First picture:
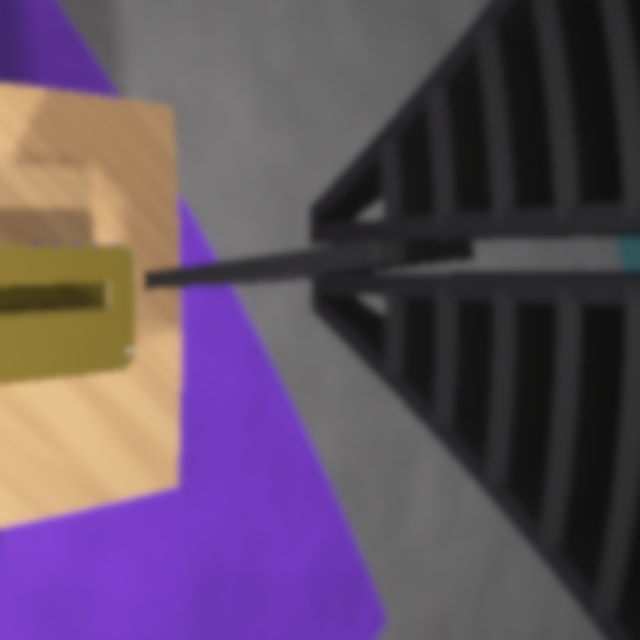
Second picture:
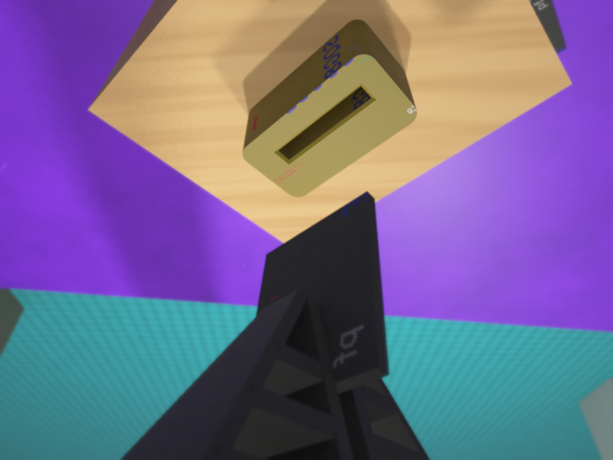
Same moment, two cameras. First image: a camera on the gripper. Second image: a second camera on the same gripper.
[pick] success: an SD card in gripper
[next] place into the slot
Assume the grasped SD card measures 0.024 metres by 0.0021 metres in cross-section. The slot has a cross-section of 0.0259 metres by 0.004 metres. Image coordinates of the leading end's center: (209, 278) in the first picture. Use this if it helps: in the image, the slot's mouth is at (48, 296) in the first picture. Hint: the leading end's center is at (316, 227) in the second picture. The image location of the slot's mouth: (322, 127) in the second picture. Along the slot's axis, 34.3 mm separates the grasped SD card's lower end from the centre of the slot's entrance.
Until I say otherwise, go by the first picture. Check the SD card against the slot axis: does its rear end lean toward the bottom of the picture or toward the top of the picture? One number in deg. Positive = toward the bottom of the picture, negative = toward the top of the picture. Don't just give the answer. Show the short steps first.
Leading end at (209, 278)
30 mm back along its center line: (415, 252)
If it were straight, that would be at (416, 278)
The difference has a component of 26.0 px toward the top of the picture
At about 9.89 px/mm, that's 26.0 / 9.89 = 2.6 mm
Its rear end leans asin(2.6 / 30) = 5° that way, so its leading end points toward the bottom of the picture
Answer: -5

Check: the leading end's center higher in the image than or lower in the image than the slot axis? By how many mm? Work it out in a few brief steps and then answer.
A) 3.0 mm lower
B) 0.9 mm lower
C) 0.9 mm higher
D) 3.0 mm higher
Leading end at (209, 278), slot at (48, 296)
Gap along the axis ≈ 34.3 mm
Pushed straight in, it lands at (48, 278)
Its miss has a component of 18.9 px toward the top of the picture
Scale that way ≈ 6.28 px/mm
Offset = 18.9 / 6.28 = 3.0 mm
Answer: D
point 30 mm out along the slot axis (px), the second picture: (326, 219)
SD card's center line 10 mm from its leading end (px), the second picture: (314, 269)
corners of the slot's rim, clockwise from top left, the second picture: (277, 152), (361, 87), (372, 99), (289, 161)
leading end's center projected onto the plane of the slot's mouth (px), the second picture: (314, 118)
